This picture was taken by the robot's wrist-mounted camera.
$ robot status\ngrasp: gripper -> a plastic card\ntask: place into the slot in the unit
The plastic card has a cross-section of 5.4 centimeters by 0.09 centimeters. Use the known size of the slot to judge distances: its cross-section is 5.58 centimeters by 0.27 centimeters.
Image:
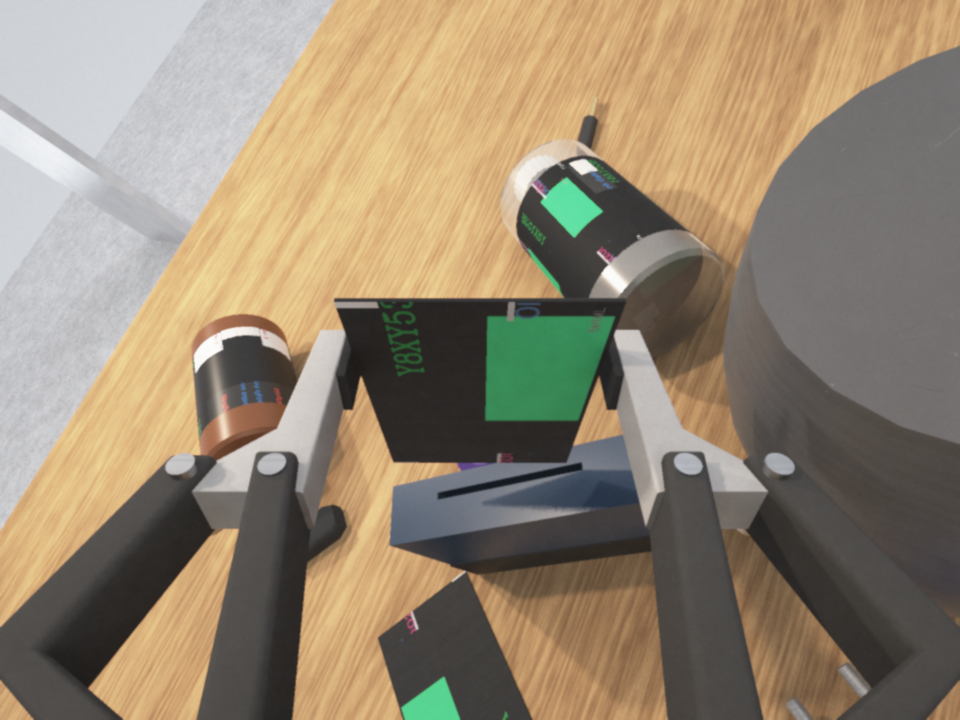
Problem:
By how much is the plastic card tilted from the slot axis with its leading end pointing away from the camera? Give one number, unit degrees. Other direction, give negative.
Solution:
25
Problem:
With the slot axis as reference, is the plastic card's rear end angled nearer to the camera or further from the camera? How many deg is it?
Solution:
nearer, 25°
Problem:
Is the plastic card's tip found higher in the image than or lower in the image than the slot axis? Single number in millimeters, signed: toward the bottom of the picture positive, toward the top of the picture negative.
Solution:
-1.4
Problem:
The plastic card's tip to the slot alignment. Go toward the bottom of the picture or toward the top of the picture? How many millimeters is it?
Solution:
down, 1.4 mm
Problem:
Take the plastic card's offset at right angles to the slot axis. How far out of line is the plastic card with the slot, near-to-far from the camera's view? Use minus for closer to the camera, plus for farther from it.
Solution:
-1.6 mm
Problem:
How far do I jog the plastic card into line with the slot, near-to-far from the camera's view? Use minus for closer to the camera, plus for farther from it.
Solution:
+1.6 mm
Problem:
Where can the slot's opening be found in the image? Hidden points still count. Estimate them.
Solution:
(505, 482)
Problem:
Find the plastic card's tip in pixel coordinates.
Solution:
(479, 461)
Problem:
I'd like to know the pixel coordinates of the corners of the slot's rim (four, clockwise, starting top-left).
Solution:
(437, 492), (581, 462), (582, 470), (437, 499)
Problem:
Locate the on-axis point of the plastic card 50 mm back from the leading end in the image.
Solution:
(479, 388)
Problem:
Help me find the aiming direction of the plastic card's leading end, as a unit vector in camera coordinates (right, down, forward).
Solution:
[0.00, 0.50, 0.87]
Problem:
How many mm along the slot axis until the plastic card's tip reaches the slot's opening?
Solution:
20.9 mm
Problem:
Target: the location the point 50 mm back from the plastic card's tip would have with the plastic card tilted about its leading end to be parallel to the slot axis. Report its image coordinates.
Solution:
(378, 401)
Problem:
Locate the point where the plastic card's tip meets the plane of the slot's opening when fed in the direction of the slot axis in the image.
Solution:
(511, 480)
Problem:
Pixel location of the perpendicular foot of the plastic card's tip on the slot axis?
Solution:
(474, 463)
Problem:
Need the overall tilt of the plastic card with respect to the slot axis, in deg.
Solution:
30°
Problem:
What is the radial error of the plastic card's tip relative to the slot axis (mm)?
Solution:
2.1 mm
